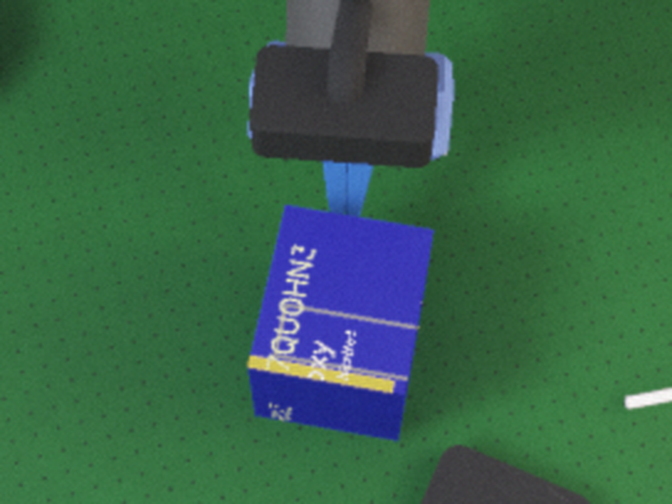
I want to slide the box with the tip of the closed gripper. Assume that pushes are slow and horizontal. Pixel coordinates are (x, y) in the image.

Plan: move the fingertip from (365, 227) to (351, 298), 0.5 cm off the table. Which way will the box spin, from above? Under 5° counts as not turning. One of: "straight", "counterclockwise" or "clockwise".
straight
